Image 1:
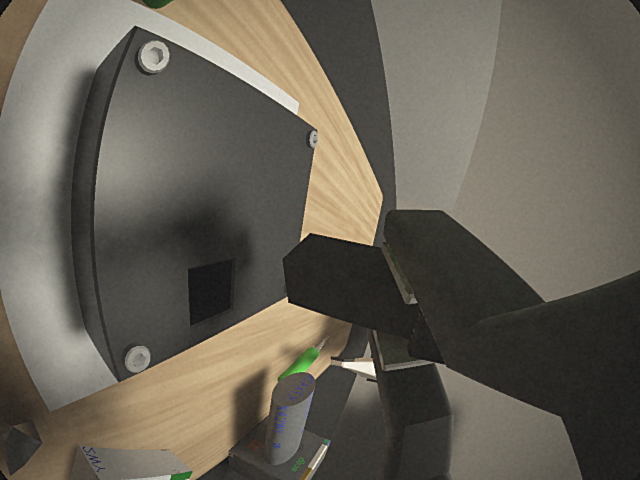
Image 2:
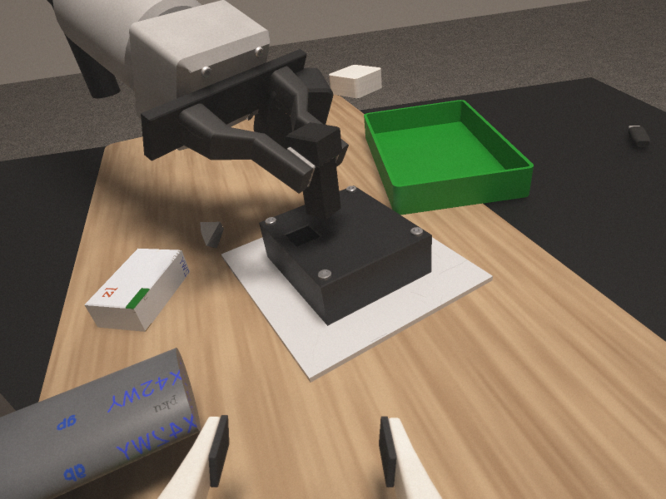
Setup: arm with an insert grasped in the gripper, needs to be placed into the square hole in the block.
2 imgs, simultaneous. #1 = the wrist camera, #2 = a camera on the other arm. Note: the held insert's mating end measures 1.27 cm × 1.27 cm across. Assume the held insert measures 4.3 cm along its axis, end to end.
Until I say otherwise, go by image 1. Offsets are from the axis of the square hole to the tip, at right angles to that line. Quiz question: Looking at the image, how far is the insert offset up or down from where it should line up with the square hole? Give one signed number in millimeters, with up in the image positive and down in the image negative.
+13.3 mm

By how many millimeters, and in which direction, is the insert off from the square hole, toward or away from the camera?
6.8 mm away from the camera

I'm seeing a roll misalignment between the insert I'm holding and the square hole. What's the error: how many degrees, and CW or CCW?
22° CCW

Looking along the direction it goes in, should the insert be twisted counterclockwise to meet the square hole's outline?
No.

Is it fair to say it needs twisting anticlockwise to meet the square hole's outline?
No
